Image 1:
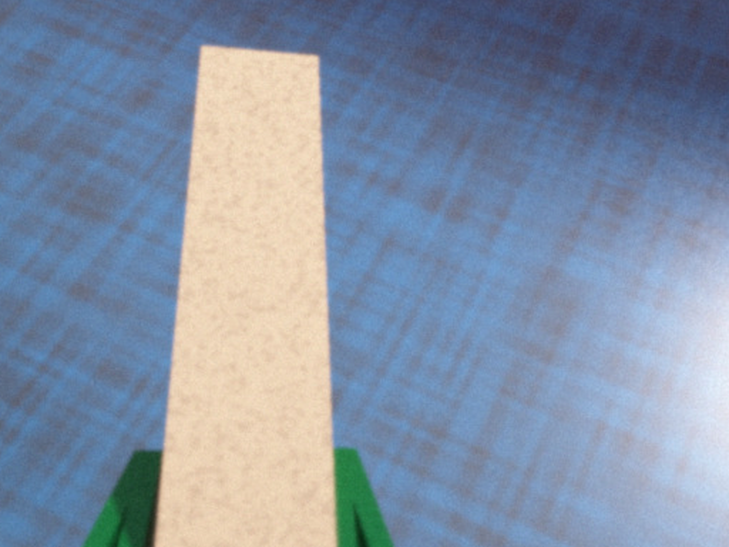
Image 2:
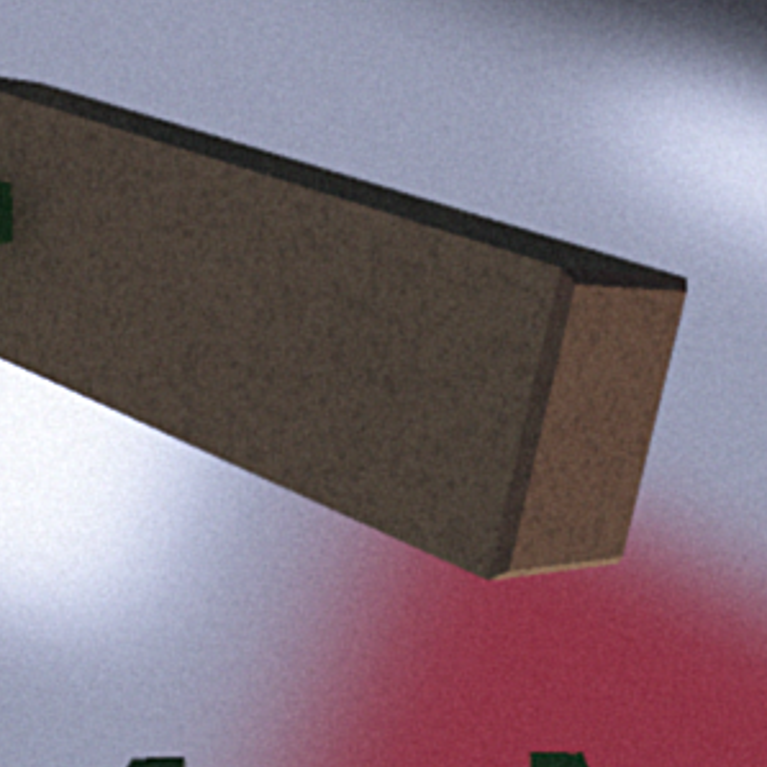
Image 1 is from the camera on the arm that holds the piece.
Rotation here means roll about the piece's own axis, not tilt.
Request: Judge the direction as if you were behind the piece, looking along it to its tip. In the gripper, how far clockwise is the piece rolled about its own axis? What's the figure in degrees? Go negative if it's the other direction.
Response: +7
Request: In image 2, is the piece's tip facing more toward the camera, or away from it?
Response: Toward
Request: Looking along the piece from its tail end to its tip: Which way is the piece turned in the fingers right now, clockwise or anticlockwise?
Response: Clockwise
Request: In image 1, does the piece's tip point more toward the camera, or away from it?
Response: Away
